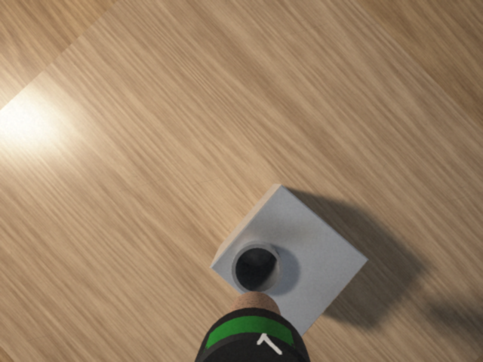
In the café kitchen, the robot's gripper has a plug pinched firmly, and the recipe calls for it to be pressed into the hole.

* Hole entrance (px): [257, 269]
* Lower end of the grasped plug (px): [254, 318]
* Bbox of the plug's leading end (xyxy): [228, 291, 281, 346]
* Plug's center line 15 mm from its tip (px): [253, 339]
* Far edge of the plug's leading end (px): [255, 346]
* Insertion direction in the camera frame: [0.01, 0.01, 1.00]
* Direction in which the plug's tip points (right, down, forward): [0.04, 0.08, 1.00]
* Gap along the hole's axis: 36 mm
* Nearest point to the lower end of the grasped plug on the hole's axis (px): [259, 301]
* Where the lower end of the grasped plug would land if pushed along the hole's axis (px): [253, 282]

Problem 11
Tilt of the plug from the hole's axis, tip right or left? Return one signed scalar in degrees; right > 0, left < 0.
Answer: 1.3

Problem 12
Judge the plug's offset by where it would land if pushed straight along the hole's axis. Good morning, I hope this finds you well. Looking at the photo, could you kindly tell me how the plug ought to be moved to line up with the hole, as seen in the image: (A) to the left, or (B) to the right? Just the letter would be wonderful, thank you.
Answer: B

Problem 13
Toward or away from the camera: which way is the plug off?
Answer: Away from the camera

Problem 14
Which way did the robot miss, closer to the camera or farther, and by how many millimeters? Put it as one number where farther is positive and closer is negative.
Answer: +7 mm

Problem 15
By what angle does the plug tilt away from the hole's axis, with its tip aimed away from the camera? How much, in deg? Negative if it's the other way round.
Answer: 3.9
